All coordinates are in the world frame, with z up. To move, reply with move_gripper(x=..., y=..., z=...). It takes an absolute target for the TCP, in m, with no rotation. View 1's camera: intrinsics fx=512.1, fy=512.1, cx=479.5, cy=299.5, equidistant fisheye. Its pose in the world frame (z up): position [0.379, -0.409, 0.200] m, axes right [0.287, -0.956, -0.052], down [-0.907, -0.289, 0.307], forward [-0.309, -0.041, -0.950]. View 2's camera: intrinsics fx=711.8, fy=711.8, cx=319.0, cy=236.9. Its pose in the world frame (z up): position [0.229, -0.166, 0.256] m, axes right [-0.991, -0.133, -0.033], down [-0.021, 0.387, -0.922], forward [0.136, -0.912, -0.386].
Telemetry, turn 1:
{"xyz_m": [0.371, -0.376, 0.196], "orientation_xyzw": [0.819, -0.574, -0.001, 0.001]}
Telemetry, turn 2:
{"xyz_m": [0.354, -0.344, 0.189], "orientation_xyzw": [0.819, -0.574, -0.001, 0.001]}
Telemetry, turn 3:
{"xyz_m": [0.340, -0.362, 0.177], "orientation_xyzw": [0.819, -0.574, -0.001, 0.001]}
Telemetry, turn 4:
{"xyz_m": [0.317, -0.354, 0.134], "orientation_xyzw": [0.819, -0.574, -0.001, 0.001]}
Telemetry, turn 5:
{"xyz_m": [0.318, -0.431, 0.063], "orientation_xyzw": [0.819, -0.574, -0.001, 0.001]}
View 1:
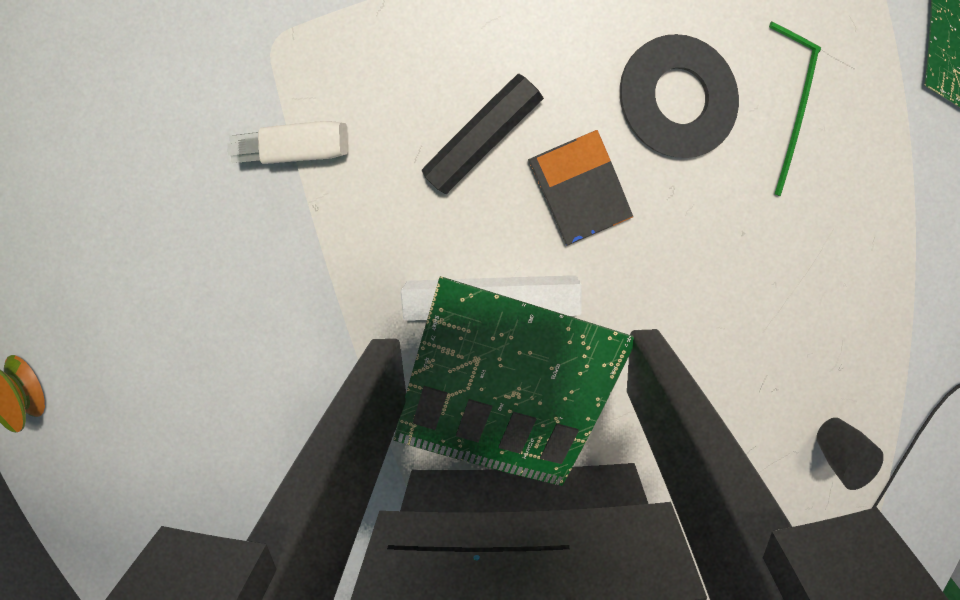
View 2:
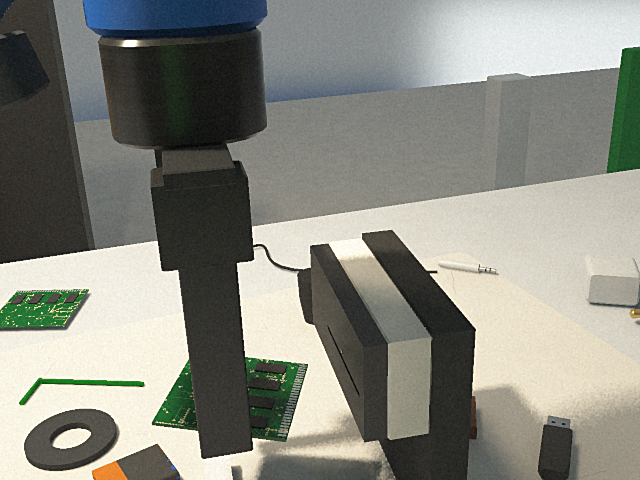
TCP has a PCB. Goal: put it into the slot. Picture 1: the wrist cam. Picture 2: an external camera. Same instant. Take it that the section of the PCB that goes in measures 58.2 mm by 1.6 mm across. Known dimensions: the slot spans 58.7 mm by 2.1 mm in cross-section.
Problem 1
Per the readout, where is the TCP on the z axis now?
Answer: 0.063 m
